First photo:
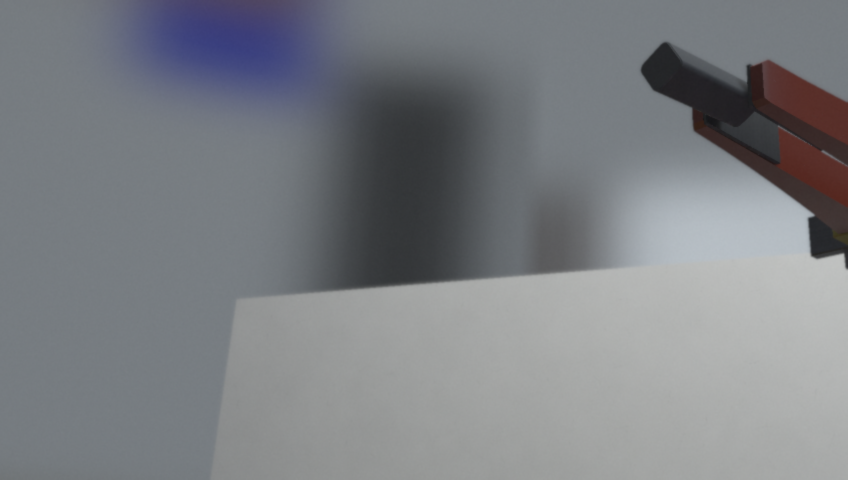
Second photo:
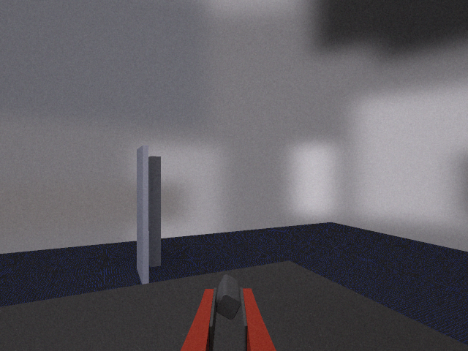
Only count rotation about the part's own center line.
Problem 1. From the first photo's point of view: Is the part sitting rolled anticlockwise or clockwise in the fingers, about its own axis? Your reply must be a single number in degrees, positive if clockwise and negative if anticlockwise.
-28
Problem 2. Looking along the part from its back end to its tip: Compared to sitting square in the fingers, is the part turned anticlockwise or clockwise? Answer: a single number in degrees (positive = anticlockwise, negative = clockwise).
-28
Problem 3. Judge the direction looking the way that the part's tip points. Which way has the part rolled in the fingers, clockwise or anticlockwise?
Clockwise
